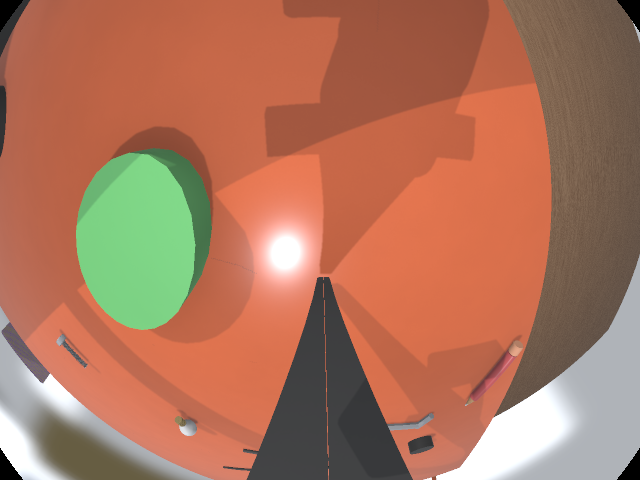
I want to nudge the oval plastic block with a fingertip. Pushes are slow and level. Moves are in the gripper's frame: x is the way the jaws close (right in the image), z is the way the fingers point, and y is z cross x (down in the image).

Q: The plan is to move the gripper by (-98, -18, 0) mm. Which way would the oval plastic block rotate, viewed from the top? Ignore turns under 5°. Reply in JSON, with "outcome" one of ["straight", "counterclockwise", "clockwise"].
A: {"outcome": "straight"}
